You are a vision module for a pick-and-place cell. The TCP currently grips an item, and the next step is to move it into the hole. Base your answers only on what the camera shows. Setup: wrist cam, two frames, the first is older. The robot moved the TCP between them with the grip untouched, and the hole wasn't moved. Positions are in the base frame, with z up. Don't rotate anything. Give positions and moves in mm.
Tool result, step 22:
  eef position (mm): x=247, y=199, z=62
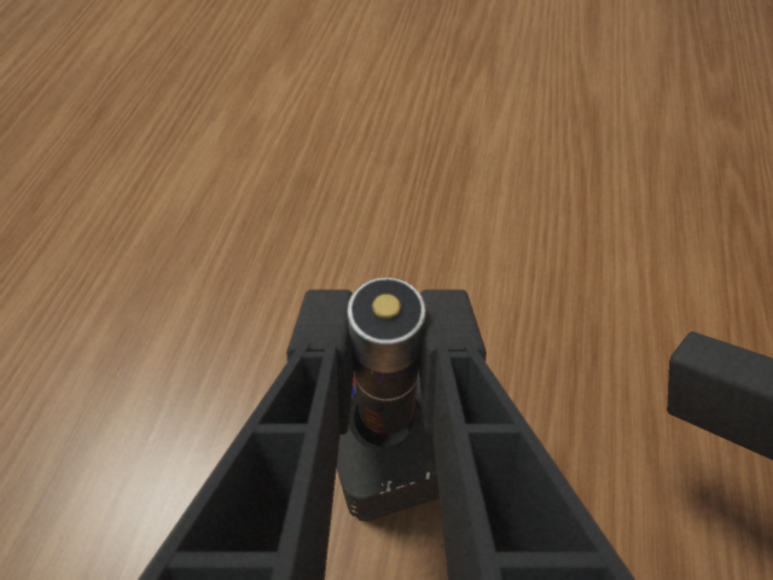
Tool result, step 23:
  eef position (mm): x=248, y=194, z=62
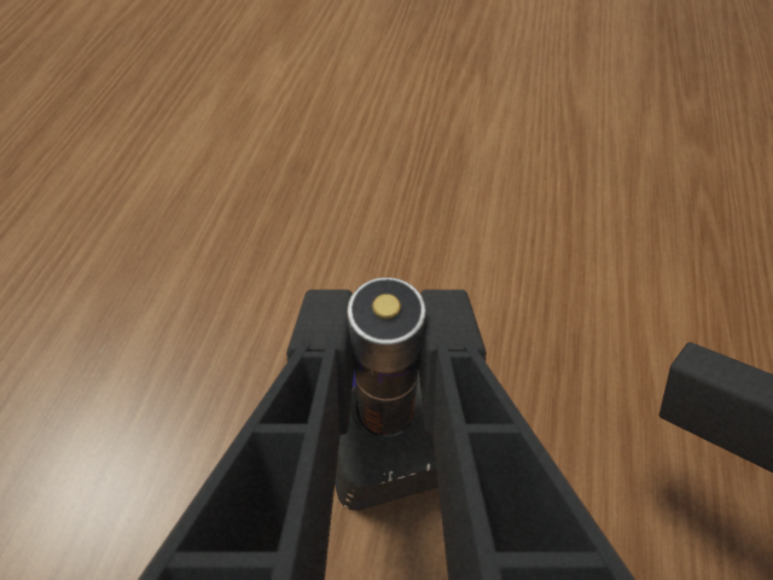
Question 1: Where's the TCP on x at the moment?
248
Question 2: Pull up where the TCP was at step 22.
x=247, y=199, z=62
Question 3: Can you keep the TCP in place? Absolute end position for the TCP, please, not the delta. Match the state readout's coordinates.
x=248, y=194, z=62
